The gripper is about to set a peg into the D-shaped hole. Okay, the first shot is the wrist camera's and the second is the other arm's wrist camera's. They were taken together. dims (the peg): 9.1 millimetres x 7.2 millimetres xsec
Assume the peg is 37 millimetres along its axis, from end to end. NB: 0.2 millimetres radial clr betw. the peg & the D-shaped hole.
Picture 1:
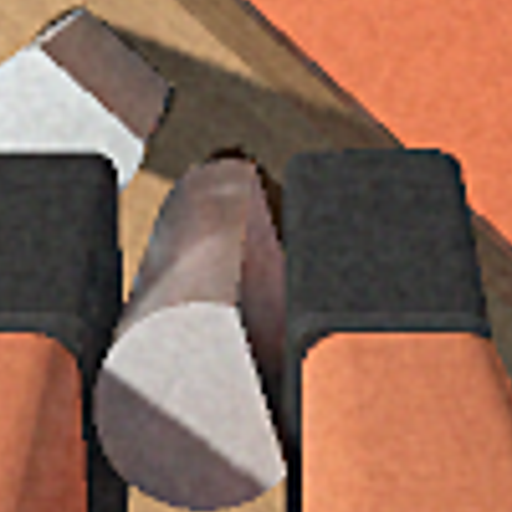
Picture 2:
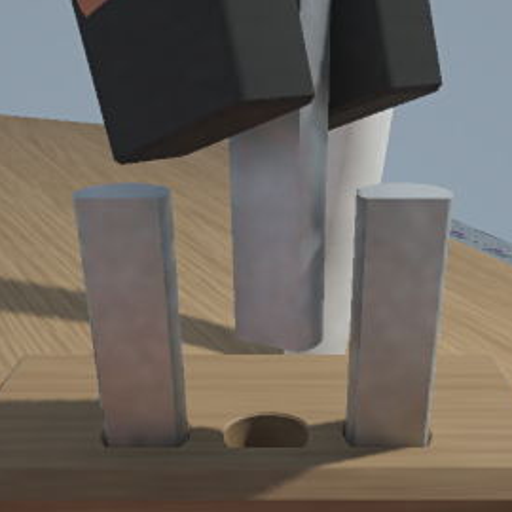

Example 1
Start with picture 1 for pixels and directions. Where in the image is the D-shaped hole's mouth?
x=250, y=216
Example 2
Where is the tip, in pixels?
x=230, y=233
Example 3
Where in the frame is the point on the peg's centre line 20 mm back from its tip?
x=218, y=311
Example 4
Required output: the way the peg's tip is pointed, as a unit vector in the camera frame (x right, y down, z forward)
[0.02, -0.21, 0.98]
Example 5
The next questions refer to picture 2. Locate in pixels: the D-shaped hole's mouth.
x=266, y=432
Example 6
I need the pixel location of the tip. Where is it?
x=279, y=337
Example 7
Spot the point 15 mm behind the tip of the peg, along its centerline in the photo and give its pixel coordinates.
x=278, y=189
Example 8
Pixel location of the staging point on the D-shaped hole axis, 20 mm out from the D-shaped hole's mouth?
x=264, y=256
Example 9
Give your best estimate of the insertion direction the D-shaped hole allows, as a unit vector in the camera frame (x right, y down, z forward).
[0.00, 0.88, 0.48]
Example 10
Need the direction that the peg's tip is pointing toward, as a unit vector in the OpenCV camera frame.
[0.00, 0.89, 0.46]
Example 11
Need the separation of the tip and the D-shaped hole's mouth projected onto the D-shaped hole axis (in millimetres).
11.4 mm
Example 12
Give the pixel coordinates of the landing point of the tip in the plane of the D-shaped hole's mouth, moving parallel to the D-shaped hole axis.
x=279, y=432
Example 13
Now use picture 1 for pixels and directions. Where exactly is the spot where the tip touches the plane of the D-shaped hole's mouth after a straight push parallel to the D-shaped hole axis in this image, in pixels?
x=234, y=202
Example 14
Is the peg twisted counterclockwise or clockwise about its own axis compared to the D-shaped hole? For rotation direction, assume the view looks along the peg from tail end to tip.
clockwise
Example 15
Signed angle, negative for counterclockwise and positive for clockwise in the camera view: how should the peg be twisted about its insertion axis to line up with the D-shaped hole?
-31°
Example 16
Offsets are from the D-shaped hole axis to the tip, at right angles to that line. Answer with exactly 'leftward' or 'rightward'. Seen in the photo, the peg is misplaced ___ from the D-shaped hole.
leftward
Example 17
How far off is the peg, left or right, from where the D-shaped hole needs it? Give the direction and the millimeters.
1.1 mm left
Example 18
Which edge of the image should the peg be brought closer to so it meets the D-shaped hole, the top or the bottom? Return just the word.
bottom
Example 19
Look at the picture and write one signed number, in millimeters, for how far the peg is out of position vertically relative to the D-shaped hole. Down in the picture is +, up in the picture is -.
-0.9 mm
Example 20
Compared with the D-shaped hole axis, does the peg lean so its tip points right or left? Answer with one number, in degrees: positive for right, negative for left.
1
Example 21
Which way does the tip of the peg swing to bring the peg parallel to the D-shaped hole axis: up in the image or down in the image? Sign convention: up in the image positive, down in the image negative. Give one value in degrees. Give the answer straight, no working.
-1
